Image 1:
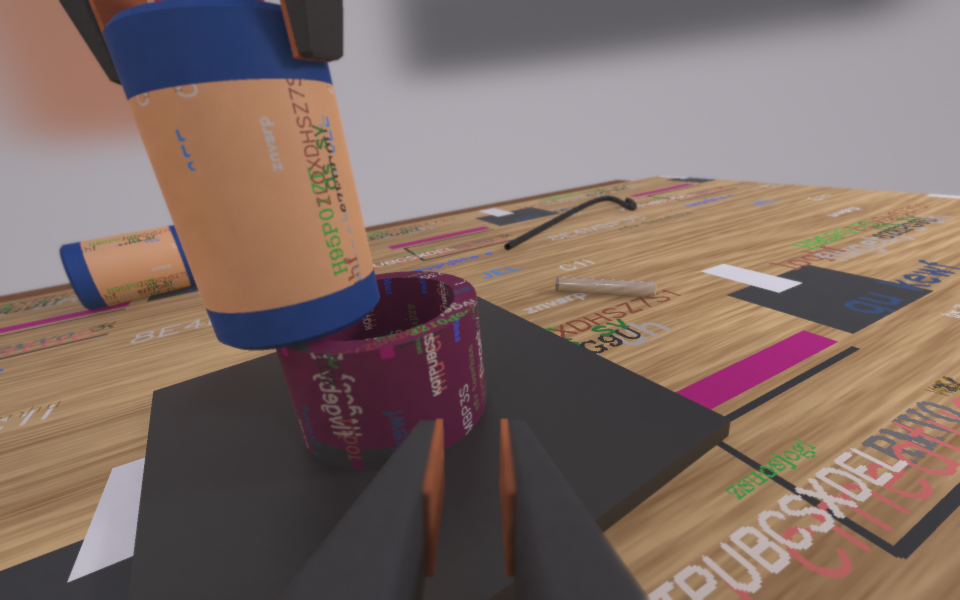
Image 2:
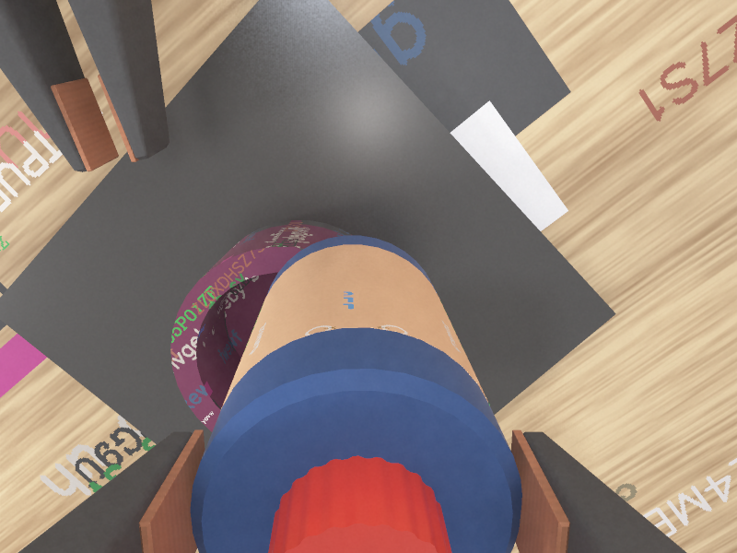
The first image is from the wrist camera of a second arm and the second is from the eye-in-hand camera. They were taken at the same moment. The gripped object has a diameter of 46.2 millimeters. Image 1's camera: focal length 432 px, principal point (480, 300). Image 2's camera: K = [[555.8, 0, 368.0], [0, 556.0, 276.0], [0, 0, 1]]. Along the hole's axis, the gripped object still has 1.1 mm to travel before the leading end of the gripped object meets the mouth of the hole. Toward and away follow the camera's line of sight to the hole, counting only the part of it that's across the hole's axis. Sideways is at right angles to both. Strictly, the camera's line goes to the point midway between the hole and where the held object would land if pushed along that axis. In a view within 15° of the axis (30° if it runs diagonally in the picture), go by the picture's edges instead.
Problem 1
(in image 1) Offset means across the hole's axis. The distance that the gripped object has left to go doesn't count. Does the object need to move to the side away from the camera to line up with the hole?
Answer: Yes

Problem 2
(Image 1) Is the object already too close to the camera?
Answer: Yes

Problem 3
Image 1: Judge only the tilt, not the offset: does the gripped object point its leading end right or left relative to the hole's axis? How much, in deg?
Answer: 1° right

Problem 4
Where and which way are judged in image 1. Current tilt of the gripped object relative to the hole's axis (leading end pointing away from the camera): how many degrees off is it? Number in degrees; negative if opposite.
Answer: -2

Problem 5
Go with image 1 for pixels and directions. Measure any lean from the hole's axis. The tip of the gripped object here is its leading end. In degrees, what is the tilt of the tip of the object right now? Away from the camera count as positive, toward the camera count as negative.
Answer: -2°

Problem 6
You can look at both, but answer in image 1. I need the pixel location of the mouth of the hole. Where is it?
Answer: (377, 303)

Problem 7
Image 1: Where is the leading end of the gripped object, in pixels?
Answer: (304, 317)

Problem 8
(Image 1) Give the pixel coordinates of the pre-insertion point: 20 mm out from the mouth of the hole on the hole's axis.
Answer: (365, 243)

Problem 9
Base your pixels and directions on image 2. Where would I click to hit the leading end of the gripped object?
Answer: (352, 317)

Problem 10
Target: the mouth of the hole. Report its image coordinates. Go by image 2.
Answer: (287, 359)

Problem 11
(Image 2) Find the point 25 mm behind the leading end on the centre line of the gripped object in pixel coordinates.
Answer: (353, 359)

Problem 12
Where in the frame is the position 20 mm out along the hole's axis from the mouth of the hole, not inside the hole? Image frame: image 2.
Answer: (275, 394)

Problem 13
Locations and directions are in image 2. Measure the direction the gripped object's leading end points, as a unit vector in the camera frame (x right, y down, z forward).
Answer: [-0.04, -0.30, 0.95]

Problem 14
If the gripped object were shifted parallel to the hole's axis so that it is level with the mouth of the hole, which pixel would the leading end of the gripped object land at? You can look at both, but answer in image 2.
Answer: (352, 316)

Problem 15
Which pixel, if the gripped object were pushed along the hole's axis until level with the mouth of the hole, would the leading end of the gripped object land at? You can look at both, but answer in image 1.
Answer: (305, 320)

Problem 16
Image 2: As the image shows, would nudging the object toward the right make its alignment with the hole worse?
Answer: Yes

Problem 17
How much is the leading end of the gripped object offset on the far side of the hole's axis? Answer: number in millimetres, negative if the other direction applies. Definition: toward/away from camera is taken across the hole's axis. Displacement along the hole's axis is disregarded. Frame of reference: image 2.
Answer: -16

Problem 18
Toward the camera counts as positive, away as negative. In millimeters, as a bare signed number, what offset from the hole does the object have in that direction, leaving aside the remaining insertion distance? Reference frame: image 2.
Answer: 16
